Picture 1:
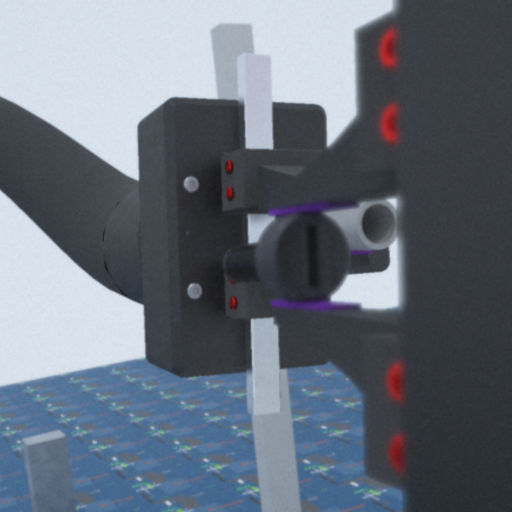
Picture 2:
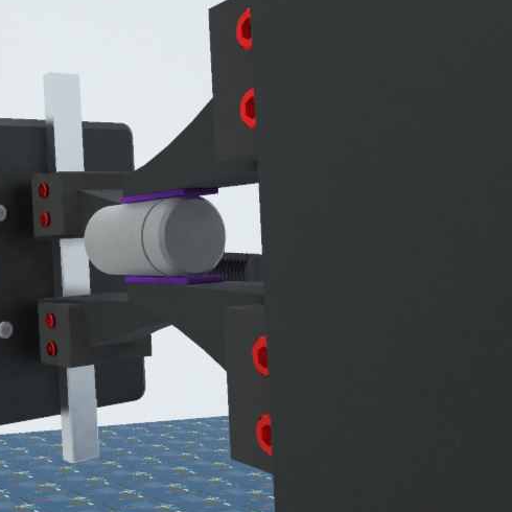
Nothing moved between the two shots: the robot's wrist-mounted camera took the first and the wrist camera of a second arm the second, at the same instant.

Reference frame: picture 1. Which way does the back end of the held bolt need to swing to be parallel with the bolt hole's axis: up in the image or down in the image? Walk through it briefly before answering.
Tip at (239, 264)
30 mm back along its center line: (308, 256)
If it were straight, that would be at (310, 263)
The difference has a component of 6.7 px up in the image
At about 6.03 px/mm, that's 6.7 / 6.03 = 1.1 mm
Its back end leans asin(1.1 / 30) = 2° that way, so its tip points down in the image
Answer: Down
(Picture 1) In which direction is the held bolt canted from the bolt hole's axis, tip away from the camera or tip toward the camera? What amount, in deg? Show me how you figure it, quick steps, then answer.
If it were straight, the held bolt would be seen about 23° from end-on
It's seen about 22° from end-on
Its back end leans 23 - 22 = 1° toward the camera, so its tip points away from the camera
Answer: 1 deg away
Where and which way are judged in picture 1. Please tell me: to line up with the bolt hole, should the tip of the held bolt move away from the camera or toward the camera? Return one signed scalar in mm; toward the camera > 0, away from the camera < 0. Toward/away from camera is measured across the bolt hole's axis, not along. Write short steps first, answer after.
Tip at (239, 264), bolt hole at (378, 223)
Gap along the axis ≈ 9.3 mm
Pushed straight in, it lands at (223, 264)
Its miss has a component of 157.4 px toward the camera
Scale that way ≈ 3.9 px/mm
Offset = 157.4 / 3.9 = 40.4 mm
Answer: -40.4
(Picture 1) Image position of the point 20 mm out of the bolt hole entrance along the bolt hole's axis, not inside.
(433, 218)
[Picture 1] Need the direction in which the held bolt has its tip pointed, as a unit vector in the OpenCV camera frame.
[-0.32, 0.01, 0.95]
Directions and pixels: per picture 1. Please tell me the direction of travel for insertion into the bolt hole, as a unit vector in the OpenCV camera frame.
[-0.34, -0.03, 0.94]
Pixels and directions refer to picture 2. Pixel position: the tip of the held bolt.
(260, 272)
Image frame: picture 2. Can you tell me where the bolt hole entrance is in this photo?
(114, 240)
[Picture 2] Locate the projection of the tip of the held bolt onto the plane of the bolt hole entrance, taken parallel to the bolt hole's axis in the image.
(292, 273)
